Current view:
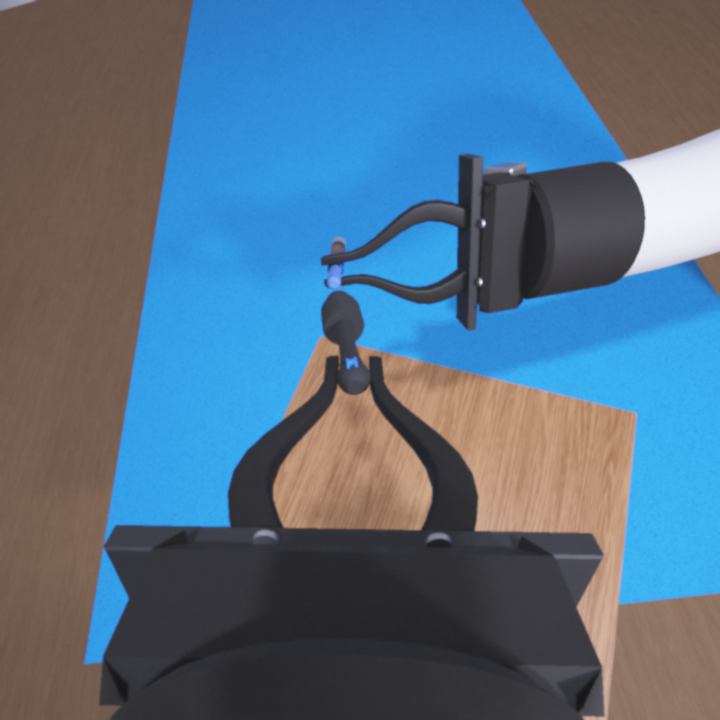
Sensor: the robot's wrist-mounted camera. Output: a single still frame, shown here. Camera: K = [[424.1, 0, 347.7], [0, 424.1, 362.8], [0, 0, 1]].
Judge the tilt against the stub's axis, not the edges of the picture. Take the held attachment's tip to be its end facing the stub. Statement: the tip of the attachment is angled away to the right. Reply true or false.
false
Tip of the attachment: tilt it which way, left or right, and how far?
7° to the right
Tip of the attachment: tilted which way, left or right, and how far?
7° to the left
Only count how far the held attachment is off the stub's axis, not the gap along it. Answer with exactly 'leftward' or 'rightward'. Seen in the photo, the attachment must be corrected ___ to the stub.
leftward
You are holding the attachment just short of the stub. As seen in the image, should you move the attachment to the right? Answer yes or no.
No
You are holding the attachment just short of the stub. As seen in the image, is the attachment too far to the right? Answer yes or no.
Yes
